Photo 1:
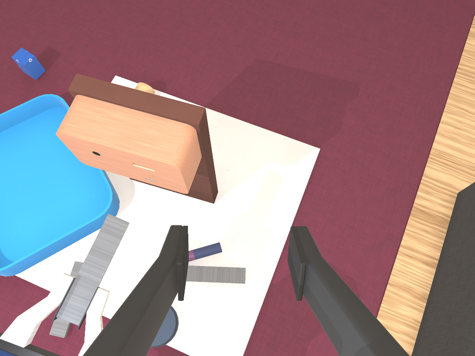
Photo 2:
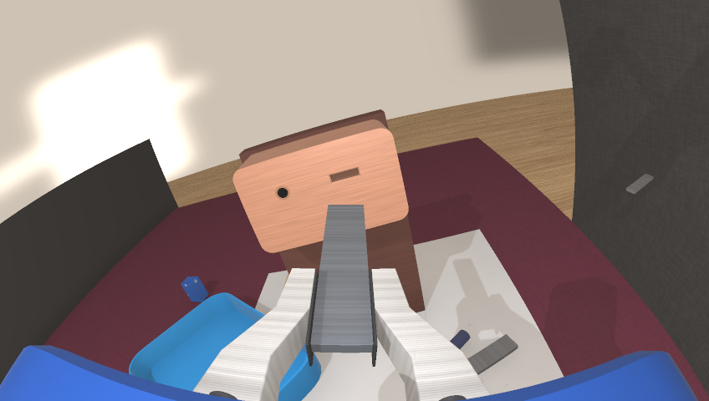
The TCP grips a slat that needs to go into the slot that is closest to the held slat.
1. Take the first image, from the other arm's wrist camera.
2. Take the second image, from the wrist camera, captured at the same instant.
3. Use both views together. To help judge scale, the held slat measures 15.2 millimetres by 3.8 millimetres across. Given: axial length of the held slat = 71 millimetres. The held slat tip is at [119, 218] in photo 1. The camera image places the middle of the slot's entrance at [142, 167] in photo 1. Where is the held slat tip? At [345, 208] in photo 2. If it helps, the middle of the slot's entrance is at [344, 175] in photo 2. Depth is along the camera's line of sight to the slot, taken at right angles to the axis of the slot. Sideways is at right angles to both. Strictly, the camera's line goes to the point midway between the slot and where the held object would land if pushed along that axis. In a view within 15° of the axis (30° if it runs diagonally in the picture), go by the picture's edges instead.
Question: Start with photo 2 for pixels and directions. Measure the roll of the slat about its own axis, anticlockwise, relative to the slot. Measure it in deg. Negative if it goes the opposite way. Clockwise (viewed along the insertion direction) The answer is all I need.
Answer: -15
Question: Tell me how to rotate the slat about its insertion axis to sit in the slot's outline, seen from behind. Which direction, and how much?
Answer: Counterclockwise, 15 degrees
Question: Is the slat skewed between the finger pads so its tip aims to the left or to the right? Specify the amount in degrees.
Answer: 0°
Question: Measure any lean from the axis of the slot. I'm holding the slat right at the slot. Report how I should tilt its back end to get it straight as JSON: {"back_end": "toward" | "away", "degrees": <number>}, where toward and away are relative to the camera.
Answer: {"back_end": "toward", "degrees": 4}
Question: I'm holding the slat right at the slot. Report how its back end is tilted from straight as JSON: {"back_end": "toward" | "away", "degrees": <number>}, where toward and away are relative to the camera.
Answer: {"back_end": "away", "degrees": 4}
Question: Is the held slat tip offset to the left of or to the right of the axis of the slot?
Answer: left
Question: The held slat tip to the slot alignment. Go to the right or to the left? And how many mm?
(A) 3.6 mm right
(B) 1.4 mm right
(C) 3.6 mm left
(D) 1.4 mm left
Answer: B
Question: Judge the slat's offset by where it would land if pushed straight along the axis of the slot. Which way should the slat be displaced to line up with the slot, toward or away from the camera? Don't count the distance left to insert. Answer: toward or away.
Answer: toward
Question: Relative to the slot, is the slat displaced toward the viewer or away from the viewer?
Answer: Away from the viewer
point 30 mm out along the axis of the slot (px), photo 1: [126, 205]
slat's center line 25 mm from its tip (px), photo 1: [102, 252]
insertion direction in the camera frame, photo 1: [0.29, -0.89, 0.35]
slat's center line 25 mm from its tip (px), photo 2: [344, 241]
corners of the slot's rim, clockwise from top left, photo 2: [329, 175], [357, 168], [359, 175], [332, 182]
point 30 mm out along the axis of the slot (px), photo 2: [347, 196]
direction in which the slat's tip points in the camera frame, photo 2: [-0.01, -0.47, 0.89]
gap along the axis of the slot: 40.1 mm
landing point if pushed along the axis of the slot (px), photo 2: [342, 177]
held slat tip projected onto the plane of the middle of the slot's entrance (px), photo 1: [141, 166]
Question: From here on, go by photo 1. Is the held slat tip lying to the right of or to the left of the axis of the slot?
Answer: left
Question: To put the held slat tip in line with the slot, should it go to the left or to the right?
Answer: right
